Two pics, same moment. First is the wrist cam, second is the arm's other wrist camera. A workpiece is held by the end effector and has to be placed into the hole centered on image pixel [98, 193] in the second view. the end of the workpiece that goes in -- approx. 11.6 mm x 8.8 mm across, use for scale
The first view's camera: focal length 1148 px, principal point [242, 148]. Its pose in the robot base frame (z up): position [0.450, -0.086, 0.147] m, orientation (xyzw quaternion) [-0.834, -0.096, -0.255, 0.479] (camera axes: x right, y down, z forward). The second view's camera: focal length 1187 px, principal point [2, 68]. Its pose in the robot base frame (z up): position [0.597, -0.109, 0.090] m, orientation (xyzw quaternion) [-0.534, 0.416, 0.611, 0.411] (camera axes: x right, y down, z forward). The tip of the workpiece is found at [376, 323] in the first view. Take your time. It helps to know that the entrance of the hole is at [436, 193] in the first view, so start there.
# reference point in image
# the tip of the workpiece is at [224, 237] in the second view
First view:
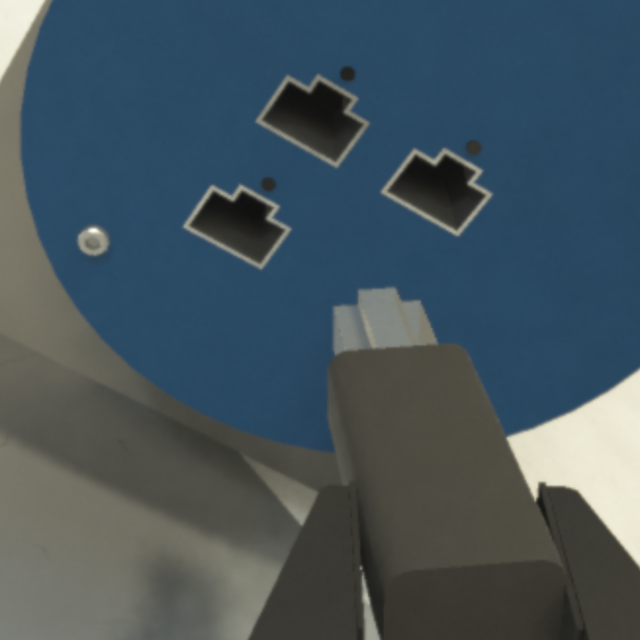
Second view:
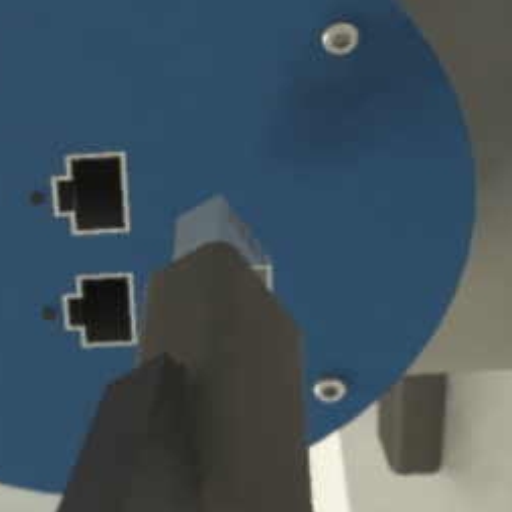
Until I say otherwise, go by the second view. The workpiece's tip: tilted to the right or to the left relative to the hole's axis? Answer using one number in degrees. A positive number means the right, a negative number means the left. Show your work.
Tip at [224, 237]
30 mm back along its center line: [221, 392]
If it were straight, that would be at [259, 403]
The difference has a component of 36.9 px to the left
At about 9.58 px/mm, that's 36.9 / 9.58 = 3.9 mm
Its back end leans asin(3.9 / 30) = 7° that way, so its tip points to the right
So: 7

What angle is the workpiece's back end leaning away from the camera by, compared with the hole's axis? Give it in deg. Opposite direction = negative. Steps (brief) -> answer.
Tip at [224, 237]
30 mm back along its center line: [221, 392]
If it were straight, that would be at [259, 403]
The difference has a component of 12.4 px nearer to the camera
At about 7.21 px/mm, that's 12.4 / 7.21 = 1.7 mm
Its back end leans asin(1.7 / 30) = 3° that way, so its tip points further from the camera
So: -3

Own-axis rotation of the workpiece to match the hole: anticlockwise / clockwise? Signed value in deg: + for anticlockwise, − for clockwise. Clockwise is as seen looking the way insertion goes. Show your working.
Across its tip, its midline runs from [196, 253] to [253, 222]
Matched to the hole, that would run from [190, 237] to [259, 238]
So it's rolled about 33° anticlockwise
So: -33

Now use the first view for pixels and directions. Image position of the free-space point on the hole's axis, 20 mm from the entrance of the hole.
[453, 273]

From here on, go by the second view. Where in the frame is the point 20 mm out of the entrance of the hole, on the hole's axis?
[102, 282]

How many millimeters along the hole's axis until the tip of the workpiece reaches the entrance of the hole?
12.0 mm

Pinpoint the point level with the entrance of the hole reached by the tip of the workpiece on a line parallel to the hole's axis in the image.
[214, 187]

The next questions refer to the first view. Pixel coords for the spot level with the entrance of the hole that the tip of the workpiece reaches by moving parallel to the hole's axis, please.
[371, 274]
